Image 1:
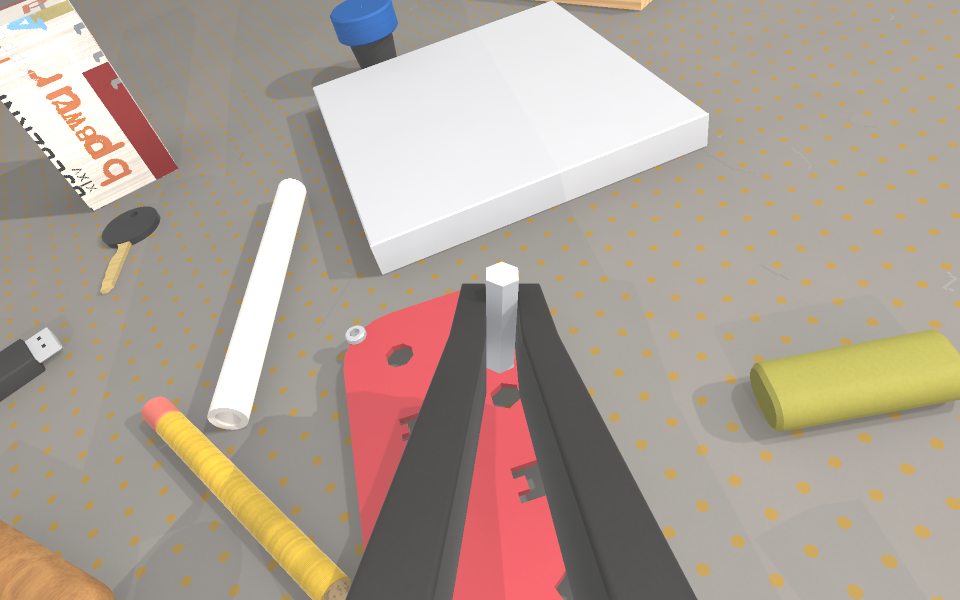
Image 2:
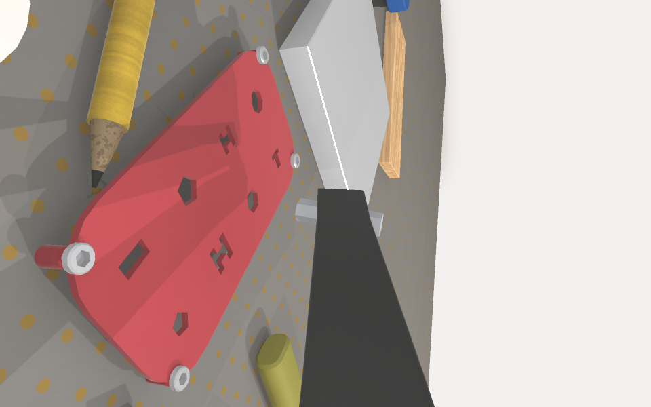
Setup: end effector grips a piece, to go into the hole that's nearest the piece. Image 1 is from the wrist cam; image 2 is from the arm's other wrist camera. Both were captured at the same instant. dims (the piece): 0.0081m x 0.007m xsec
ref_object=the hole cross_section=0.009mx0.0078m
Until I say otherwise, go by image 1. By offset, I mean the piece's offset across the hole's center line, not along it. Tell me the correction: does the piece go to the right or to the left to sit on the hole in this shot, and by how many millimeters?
To the left, 1.1 millimeters

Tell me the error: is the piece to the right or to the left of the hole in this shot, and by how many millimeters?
To the right, 1.1 millimeters

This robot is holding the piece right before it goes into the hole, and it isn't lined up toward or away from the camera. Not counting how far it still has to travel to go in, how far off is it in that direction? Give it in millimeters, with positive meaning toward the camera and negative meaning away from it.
+3.4 mm

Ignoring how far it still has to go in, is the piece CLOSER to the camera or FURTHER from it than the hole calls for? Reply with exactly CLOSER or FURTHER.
CLOSER

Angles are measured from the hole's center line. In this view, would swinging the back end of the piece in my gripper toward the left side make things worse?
No

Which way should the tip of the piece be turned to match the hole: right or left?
Right

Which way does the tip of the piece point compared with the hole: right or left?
Left

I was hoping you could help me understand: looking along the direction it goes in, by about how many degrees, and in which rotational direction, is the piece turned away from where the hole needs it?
14° clockwise

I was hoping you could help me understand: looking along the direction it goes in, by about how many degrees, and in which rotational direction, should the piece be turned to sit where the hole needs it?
14° counterclockwise
